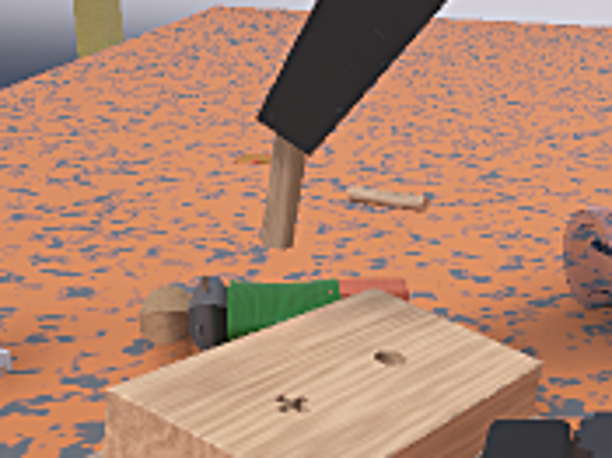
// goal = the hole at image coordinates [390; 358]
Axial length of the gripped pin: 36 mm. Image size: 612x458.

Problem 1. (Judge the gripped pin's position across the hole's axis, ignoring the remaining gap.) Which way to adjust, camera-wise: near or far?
Near.
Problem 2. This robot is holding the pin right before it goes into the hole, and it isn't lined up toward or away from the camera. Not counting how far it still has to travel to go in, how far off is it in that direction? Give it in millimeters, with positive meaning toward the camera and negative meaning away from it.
-7 mm
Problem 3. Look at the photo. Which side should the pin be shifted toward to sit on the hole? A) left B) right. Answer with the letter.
B
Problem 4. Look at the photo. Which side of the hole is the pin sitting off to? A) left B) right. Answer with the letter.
A
